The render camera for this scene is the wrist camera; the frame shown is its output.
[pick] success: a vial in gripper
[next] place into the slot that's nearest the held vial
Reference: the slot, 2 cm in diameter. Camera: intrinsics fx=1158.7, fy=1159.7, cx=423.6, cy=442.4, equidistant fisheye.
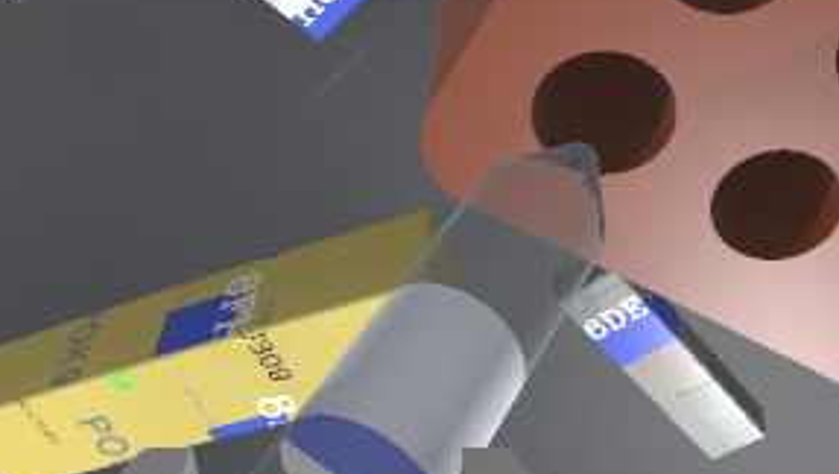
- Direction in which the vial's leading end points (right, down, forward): [0.44, -0.67, 0.60]
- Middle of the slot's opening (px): [604, 114]
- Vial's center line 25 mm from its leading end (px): [508, 263]

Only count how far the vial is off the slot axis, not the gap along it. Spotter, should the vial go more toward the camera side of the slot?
Yes

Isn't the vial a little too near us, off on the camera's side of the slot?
No

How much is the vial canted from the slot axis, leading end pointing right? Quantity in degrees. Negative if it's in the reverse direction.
21

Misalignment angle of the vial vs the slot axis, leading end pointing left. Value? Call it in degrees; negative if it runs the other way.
-21

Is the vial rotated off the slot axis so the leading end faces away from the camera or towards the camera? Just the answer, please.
Away

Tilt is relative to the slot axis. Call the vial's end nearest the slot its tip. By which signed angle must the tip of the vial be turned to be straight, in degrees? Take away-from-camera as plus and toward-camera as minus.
-4°
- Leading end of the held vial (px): [582, 156]
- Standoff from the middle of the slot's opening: 8.1 mm
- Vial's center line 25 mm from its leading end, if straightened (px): [587, 278]
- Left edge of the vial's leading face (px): [566, 154]

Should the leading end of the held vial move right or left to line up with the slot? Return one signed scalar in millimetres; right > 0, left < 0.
3.3
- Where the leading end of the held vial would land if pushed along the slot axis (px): [580, 123]
